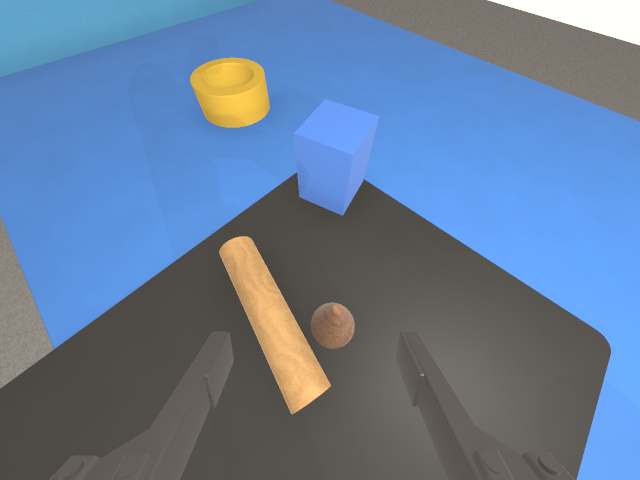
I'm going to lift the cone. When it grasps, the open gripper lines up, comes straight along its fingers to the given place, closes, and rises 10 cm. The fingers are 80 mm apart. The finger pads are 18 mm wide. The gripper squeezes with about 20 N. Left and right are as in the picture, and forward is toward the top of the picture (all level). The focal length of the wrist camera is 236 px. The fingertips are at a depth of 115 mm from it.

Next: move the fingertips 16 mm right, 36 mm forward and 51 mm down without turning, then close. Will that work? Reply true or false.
true
